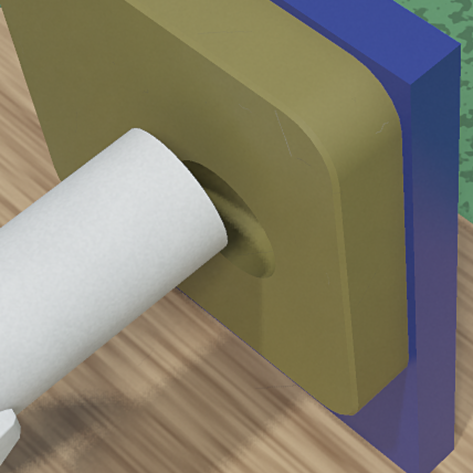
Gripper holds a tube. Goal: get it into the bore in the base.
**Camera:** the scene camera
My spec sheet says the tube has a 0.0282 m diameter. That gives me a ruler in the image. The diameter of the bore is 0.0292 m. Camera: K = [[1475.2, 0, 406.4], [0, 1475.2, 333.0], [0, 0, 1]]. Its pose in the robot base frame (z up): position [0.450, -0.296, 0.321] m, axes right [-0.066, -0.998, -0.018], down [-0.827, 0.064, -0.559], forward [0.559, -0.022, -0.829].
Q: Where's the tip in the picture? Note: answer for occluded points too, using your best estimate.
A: [178, 189]

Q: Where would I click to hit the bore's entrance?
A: [224, 220]

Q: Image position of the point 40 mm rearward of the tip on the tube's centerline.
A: [10, 320]

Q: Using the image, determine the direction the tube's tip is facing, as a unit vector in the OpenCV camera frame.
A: [0.72, -0.63, 0.31]

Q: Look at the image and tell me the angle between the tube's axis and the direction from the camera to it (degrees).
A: 75°

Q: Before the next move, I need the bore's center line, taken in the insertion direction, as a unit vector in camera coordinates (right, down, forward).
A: [0.68, -0.62, 0.40]

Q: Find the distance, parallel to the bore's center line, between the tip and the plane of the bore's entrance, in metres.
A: 0.0081 m

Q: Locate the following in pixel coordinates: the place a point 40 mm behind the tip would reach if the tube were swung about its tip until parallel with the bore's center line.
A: [13, 317]

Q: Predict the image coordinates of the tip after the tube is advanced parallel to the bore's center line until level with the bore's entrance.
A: [209, 164]

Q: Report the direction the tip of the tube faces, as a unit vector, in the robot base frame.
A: [0.64, -0.76, 0.08]

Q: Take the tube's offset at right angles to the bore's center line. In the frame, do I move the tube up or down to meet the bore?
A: down

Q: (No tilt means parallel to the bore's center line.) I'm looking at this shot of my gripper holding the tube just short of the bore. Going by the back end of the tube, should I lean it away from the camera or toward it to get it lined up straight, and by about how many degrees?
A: Toward the camera, 6°

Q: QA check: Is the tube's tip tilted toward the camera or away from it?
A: The tip is tilted 6° toward the camera.

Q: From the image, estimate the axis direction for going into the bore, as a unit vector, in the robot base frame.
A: [0.69, -0.72, 0.00]

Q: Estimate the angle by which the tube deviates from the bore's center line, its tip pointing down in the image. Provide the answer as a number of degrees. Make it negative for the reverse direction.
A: 0

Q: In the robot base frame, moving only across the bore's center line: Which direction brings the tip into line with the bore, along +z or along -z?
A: -z

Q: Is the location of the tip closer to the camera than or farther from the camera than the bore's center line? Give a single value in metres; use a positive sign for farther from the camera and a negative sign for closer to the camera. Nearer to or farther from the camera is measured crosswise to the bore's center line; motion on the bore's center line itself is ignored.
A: -0.0122

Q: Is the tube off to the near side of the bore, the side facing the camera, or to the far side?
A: near

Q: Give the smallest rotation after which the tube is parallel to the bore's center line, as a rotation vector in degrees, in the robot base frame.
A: [3, 3, 3]
